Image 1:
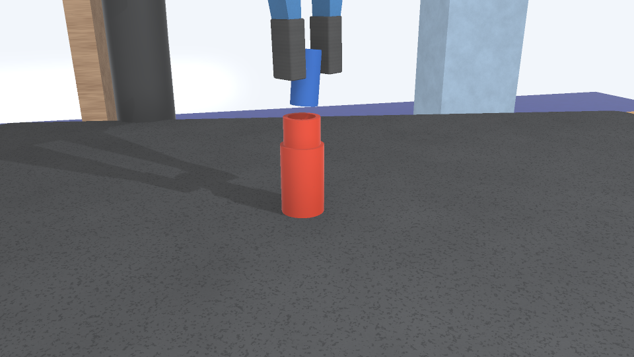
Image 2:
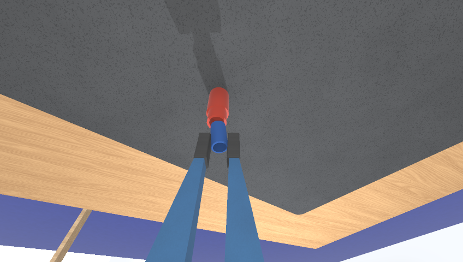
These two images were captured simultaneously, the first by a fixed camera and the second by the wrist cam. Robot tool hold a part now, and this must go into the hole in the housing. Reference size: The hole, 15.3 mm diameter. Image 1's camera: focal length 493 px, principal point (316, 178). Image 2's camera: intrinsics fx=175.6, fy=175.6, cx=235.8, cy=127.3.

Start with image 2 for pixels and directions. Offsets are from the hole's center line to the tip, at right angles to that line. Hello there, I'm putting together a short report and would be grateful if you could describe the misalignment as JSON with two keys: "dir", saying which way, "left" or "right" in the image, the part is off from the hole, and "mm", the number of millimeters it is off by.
{"dir": "right", "mm": 1.6}
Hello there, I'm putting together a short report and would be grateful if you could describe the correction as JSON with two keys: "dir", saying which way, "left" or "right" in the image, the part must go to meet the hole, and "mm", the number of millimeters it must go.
{"dir": "left", "mm": 1.6}
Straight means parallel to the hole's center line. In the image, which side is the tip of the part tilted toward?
Left
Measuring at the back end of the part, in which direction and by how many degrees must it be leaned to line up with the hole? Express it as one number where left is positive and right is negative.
+6°
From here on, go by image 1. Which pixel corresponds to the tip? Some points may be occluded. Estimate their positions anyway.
(303, 104)
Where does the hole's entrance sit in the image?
(301, 116)
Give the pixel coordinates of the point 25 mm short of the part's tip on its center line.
(306, 56)
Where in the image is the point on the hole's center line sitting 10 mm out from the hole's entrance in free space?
(301, 97)
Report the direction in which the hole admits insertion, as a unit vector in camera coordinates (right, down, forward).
[0.00, 0.94, 0.33]
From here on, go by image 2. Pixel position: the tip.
(218, 126)
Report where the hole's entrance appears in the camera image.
(216, 122)
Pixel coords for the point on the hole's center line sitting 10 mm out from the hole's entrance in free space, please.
(216, 129)
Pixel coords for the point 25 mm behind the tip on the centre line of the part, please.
(219, 144)
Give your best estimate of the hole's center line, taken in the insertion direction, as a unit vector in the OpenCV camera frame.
[-0.03, -0.64, 0.77]
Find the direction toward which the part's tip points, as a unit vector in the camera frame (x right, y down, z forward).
[-0.13, -0.63, 0.76]
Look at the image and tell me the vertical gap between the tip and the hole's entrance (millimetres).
6.0 mm
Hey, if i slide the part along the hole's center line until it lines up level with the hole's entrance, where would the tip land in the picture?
(218, 122)
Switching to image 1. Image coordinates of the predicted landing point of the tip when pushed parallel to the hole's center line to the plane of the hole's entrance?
(304, 115)
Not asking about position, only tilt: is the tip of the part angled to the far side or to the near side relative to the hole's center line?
Near side
